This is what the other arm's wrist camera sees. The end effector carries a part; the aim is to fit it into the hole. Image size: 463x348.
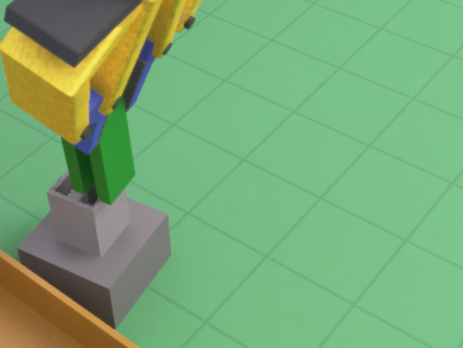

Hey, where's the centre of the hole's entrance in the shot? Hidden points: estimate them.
[85, 182]
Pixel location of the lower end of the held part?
[104, 183]
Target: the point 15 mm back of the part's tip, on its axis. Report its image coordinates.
[98, 154]
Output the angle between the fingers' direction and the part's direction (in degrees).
21°
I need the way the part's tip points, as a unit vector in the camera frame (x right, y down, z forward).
[0.07, 0.69, 0.72]
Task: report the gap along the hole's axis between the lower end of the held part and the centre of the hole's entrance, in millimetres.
5.7 mm
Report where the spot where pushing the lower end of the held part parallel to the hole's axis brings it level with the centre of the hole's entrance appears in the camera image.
[106, 194]
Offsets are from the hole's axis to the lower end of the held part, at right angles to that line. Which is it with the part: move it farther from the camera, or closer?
Move it farther from the camera, 7.9 mm.
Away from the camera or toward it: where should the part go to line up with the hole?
Away from it
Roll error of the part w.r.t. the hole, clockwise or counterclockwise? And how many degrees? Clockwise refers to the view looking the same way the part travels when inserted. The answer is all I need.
0°
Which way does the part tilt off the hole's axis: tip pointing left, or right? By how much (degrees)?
Right, 2°
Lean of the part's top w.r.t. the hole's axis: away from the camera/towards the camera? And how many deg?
Towards, 2°
